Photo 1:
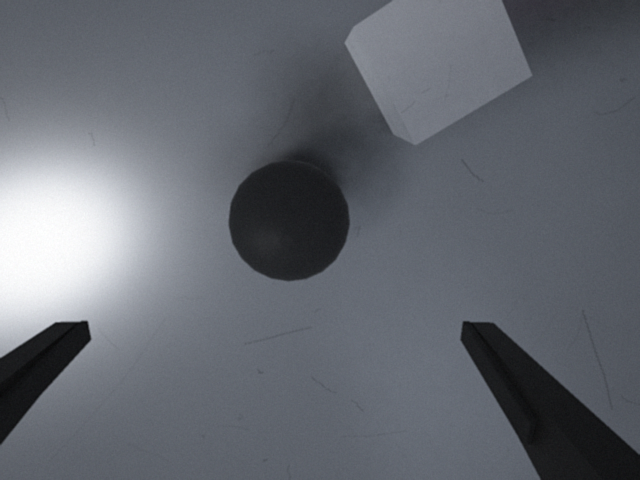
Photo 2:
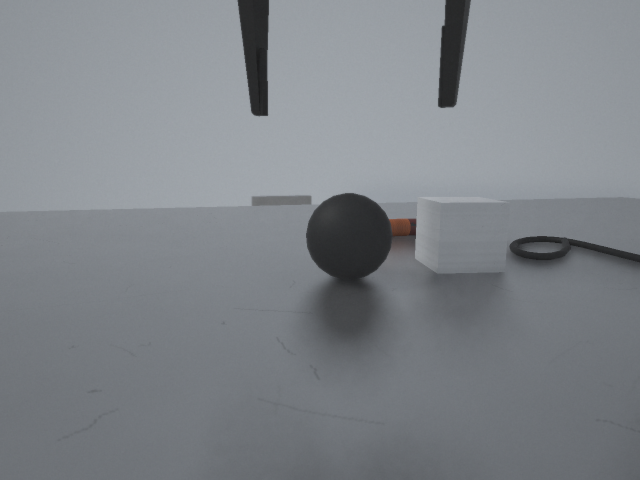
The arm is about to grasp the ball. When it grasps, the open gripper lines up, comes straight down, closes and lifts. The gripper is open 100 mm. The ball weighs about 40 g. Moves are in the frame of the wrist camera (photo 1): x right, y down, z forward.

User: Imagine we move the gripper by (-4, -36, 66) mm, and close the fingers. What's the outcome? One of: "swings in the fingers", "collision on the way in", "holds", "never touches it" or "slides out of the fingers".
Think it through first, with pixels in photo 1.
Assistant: Open fingertips: (166, 211) and (399, 212)
Their height above the table: 20 mm
Way in: clear.
The fingers overlap it by 30 mm from their tips.
Width at the pads: 50 mm
Once gripped, the pads press on it head-on.
Weight: about 40 g
Center of mass: (289, 221), 3 mm horizontally from the middle of where it's gripped
The pads can hold that.
Answer: holds

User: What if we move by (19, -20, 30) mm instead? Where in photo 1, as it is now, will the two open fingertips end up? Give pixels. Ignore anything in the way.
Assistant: (195, 250) and (488, 251)

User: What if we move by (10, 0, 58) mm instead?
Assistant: (194, 299) and (438, 299)

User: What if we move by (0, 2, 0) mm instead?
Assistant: (90, 336) and (460, 336)

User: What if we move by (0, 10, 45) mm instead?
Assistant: (156, 331) and (420, 331)
